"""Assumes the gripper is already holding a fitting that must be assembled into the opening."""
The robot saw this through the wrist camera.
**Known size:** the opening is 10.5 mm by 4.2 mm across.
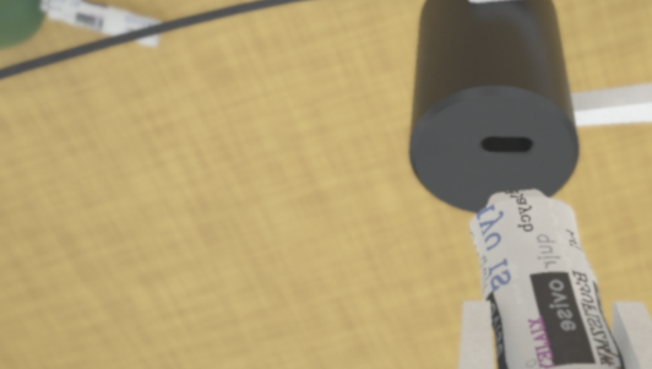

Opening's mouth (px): (506, 146)
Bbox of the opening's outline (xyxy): [481, 138, 532, 154]
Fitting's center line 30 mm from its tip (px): (556, 352)
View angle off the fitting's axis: 45 degrees
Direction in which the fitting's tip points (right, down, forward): [-0.09, -0.59, 0.81]
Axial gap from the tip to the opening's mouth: 30 mm
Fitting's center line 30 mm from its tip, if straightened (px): (526, 353)
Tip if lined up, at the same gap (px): (514, 257)
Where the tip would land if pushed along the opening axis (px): (507, 90)

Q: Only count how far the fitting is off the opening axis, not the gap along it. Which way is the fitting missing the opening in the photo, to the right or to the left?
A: It's missing it to the right.

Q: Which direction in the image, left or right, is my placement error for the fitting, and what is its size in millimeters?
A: Right, 1 mm

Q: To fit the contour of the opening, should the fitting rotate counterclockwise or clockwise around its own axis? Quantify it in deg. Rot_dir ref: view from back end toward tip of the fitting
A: Clockwise, 2 degrees

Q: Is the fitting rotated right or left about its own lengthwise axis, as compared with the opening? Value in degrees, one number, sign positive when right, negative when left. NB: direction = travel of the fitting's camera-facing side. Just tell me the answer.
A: -2

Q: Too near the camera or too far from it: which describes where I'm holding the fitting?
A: Too near the camera.

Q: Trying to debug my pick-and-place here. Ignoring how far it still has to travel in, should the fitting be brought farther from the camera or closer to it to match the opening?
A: Farther

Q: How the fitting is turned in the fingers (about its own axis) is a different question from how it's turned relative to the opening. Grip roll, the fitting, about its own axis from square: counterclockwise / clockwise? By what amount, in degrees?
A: 0 degrees

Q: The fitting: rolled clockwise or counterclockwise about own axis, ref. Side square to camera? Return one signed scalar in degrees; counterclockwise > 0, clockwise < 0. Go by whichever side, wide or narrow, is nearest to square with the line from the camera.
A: -12

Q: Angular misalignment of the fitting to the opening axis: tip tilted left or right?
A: Left

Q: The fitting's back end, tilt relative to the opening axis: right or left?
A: Right
